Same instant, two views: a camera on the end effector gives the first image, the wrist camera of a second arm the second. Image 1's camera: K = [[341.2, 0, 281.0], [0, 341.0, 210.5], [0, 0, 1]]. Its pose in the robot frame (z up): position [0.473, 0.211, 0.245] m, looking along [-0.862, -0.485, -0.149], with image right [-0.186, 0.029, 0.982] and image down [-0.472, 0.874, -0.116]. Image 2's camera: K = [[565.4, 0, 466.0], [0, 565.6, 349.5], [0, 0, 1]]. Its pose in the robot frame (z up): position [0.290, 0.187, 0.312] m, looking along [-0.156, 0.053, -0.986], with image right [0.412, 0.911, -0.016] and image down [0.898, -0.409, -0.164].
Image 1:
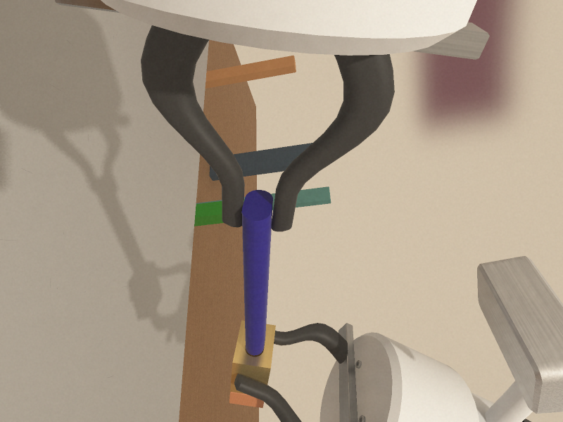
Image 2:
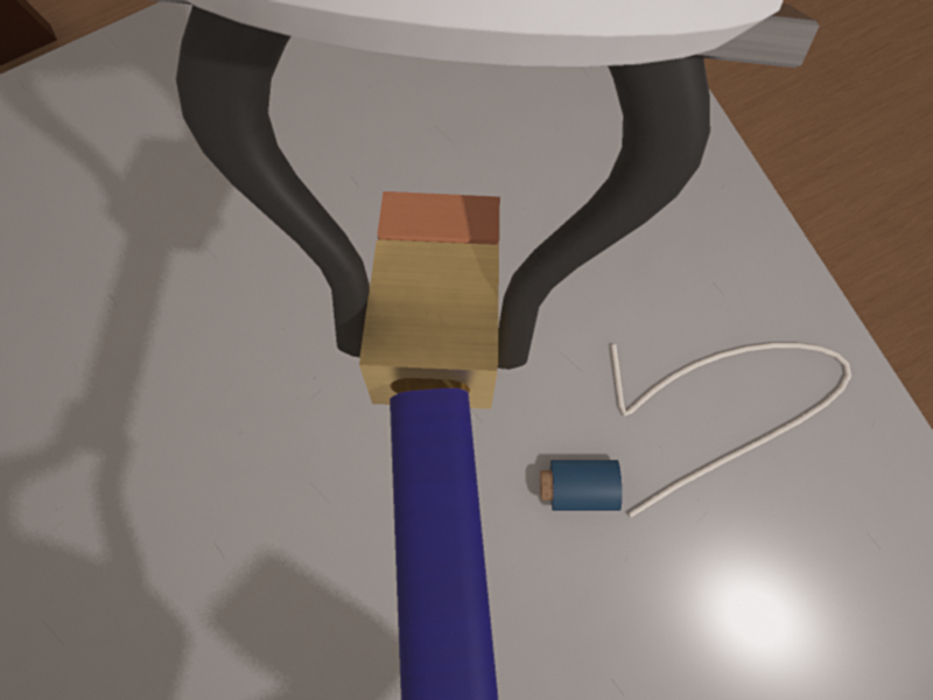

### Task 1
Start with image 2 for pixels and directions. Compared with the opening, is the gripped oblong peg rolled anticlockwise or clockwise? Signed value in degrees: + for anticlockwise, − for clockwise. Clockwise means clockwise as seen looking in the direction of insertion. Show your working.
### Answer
Across its tip, its midline runs from [390, 401] to [468, 394]
Matched to the opening, that would run from [390, 401] to [468, 394]
So it's rolled about 0°
Final answer: 0

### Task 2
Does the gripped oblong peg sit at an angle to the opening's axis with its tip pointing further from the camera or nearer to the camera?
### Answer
nearer

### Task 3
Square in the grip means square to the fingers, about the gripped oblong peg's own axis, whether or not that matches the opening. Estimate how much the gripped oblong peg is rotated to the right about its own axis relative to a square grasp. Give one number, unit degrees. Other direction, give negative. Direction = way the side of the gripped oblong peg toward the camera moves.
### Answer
3

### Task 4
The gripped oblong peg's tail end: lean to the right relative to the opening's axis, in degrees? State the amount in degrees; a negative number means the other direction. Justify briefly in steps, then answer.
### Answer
Tip at [429, 397]
50 mm back along its center line: [447, 670]
If it were straight, that would be at [409, 673]
The difference has a component of 38.8 px to the right
At about 5.84 px/mm, that's 38.8 / 5.84 = 6.6 mm
Its tail end leans asin(6.6 / 50) = 8° that way, so its tip points to the left
Final answer: 8

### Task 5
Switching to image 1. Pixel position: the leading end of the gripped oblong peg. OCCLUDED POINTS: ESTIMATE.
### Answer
[255, 340]

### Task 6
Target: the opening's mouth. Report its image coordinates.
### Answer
[255, 342]

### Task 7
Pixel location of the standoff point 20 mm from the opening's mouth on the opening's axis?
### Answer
[258, 320]

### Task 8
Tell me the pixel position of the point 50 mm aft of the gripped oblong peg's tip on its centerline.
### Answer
[256, 288]

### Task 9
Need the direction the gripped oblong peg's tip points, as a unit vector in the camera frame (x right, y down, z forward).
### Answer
[-0.06, 0.73, 0.68]

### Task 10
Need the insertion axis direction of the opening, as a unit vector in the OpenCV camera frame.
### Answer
[-0.13, 0.81, 0.58]

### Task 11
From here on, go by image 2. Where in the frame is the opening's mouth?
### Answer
[430, 388]

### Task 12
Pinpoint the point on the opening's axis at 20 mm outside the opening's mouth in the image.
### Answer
[423, 483]

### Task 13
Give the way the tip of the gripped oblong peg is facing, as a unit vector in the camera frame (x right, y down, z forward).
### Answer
[-0.09, -0.91, 0.40]

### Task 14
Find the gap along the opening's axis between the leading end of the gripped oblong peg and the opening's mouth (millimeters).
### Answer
2.1 mm

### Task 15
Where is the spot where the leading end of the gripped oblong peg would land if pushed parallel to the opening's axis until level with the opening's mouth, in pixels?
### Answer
[430, 388]

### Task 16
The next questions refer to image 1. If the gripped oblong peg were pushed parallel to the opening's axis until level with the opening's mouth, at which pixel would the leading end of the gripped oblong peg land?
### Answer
[255, 342]
